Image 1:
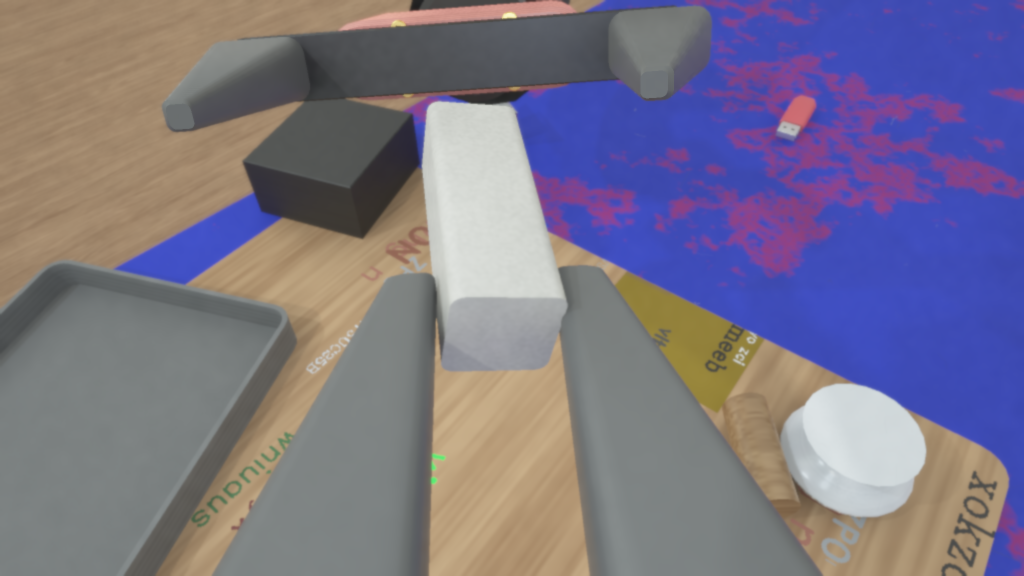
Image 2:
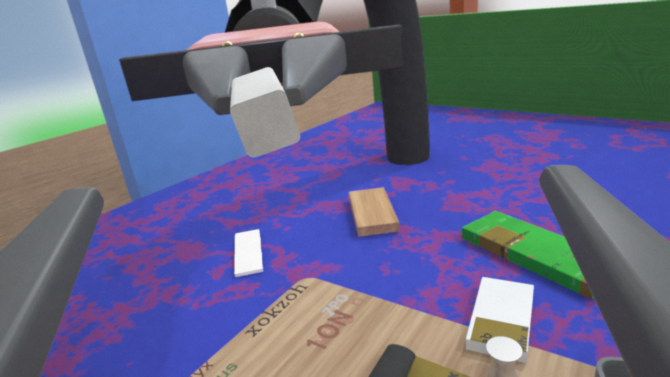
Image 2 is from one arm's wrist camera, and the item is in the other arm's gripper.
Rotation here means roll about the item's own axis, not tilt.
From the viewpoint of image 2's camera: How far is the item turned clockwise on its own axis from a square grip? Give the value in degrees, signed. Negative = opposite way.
-10.6
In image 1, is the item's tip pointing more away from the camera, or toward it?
Away
